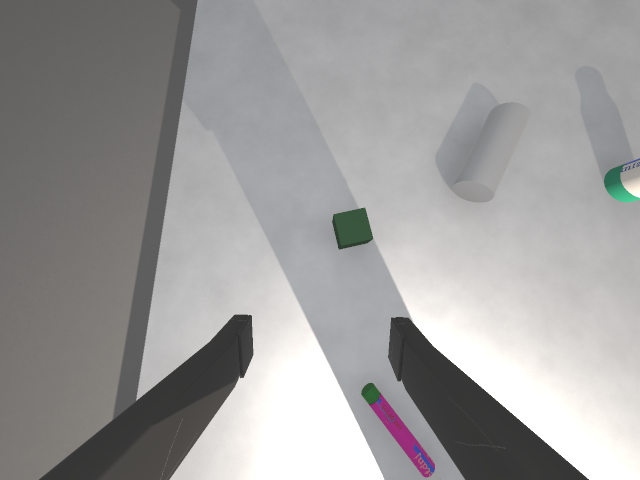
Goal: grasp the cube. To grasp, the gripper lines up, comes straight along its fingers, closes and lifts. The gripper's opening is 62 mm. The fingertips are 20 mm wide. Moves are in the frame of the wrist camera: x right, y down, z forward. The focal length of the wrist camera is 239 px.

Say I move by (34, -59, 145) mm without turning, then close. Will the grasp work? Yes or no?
Yes

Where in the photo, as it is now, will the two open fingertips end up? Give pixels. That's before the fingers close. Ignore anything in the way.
(322, 225) and (381, 226)

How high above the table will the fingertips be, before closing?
12 mm

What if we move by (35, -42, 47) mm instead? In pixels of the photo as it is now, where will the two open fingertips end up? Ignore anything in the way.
(327, 242) and (422, 243)

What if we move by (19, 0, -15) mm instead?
(291, 350) and (450, 353)

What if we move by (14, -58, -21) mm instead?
(276, 199) and (445, 201)
